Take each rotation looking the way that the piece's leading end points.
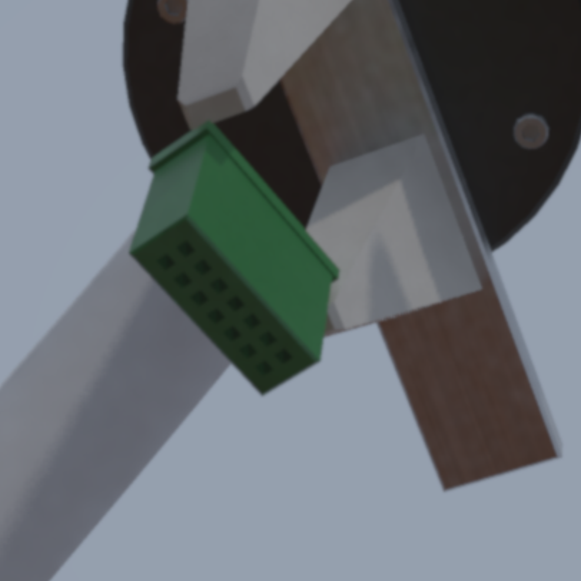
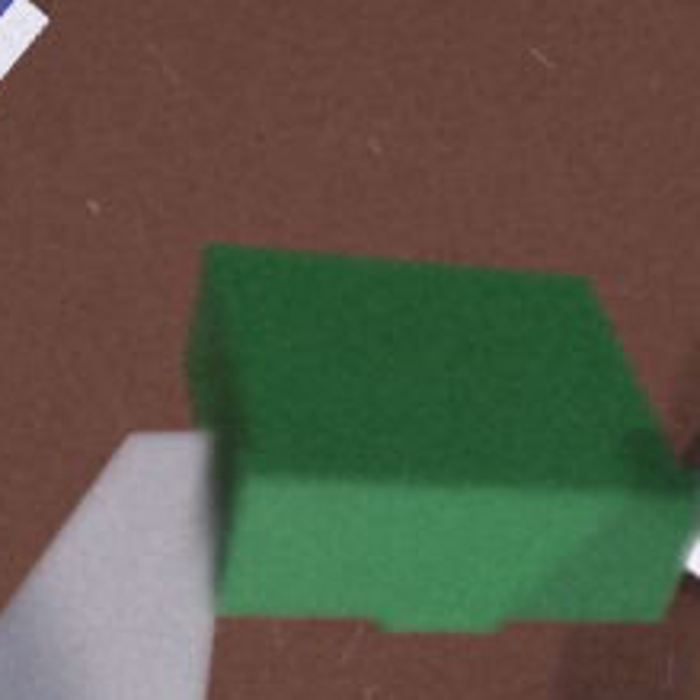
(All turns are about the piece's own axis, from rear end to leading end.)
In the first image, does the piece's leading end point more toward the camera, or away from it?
Toward
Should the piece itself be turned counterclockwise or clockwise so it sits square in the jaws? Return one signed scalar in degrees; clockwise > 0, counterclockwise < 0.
-15
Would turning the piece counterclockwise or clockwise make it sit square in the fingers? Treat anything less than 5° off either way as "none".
Counterclockwise
